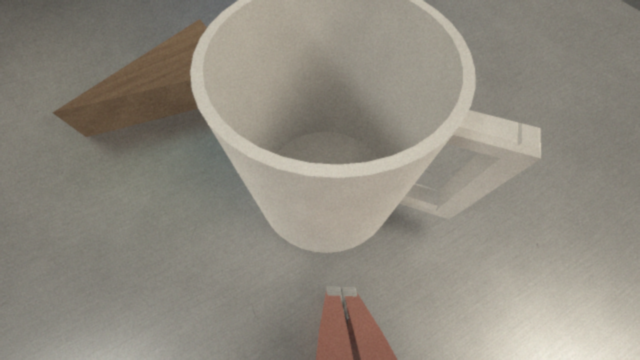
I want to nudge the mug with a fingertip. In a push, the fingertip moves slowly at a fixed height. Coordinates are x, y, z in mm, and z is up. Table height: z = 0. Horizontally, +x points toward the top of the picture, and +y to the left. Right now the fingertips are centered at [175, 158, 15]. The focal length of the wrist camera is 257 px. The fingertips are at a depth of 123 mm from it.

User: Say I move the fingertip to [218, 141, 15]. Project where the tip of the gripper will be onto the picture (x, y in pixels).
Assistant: [369, 212]

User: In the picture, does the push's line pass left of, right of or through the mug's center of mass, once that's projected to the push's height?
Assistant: Right of it

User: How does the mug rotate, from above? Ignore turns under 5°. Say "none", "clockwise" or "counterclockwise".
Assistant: counterclockwise

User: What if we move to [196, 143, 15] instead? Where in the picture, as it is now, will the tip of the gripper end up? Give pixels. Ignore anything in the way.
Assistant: [368, 253]

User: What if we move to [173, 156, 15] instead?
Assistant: [345, 302]

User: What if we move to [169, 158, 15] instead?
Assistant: [340, 311]

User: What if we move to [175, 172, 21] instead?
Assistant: [312, 298]

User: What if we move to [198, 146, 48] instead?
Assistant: [375, 234]

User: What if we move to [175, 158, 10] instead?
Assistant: [339, 299]
